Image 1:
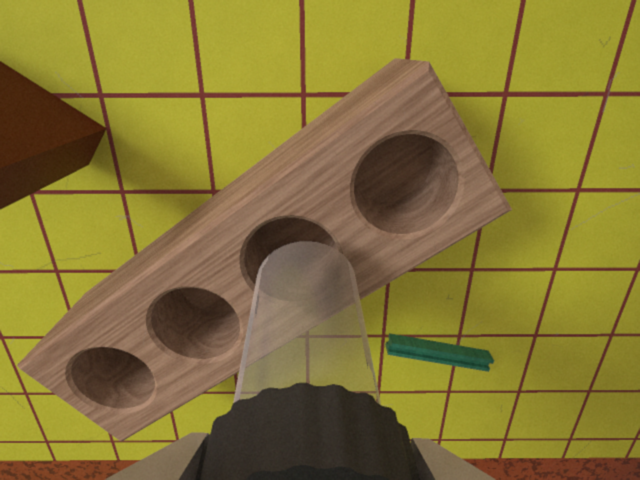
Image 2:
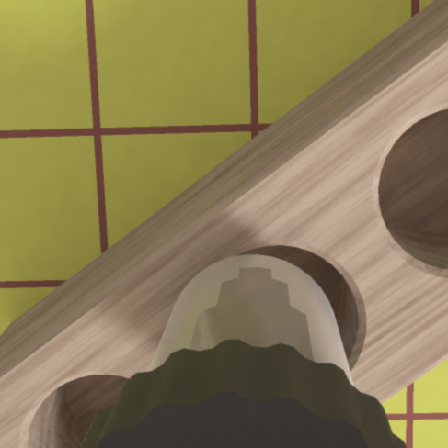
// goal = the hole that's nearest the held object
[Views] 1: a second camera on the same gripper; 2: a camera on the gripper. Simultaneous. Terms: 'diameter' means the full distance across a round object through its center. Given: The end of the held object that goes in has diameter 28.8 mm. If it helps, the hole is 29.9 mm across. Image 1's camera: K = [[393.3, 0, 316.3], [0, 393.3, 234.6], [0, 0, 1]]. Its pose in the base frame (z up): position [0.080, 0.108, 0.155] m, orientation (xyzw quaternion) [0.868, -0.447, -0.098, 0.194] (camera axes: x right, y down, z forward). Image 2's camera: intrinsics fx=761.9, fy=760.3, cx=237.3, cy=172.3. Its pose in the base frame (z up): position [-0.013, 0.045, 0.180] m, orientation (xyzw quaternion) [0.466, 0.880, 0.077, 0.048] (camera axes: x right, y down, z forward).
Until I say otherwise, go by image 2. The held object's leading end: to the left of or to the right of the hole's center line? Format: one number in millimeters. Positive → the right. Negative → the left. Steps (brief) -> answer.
Tip at (252, 334), hole at (277, 325)
Gap along the axis ≈ 8.2 mm
Pushed straight in, it lands at (252, 317)
Its miss has a component of 24.8 px to the left
Scale that way ≈ 5.48 px/mm
Offset = 24.8 / 5.48 = 4.5 mm
So: -4.5
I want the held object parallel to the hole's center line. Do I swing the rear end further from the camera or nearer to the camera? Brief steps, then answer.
Tip at (252, 334)
30 mm back along its center line: (248, 411)
If it were straight, that would be at (254, 422)
The difference has a component of 11.2 px nearer to the camera
At about 6.94 px/mm, that's 11.2 / 6.94 = 1.6 mm
Its rear end leans asin(1.6 / 30) = 3° that way, so its tip points further from the camera
So: Further
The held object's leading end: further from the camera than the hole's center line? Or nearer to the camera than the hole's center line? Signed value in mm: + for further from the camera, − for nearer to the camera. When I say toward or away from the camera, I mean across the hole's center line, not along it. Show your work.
Image 2: tip at (252, 334), hole at (277, 325)
Image 1: tip at (306, 282), hole at (291, 263)
Let g be the gap along the axis, d the offset away from image 2's camera, and s the offset to the right in image 2
s ≈ -4.5 mm
In image 2 it looks 1.1 mm out along the axis: 0.37 g + 0.93 d + 0.04 s = 1.1
In image 1 it looks 5.1 mm out along the axis: 0.49 g - 0.86 d + 0.14 s = 5.1
Solving: g = 8.3 mm, d = -1.9 mm
So: -1.9
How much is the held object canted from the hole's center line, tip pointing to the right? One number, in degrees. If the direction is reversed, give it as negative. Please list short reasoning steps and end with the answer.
Tip at (252, 334)
30 mm back along its center line: (248, 411)
If it were straight, that would be at (254, 422)
The difference has a component of 5.1 px to the left
At about 7.51 px/mm, that's 5.1 / 7.51 = 0.7 mm
Its rear end leans asin(0.7 / 30) = 1° that way, so its tip points to the right
So: 1
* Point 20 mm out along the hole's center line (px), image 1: (287, 300)
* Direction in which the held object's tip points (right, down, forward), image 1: [-0.03, -0.47, 0.88]
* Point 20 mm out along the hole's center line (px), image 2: (282, 373)
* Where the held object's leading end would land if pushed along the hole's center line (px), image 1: (306, 268)
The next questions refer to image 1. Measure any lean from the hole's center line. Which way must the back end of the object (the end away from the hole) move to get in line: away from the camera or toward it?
Toward it
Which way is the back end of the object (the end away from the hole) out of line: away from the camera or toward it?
Away from the camera
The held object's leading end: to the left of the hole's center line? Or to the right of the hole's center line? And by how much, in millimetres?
Right, 4.7 mm
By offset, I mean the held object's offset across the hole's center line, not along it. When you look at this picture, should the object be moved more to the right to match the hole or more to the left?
left
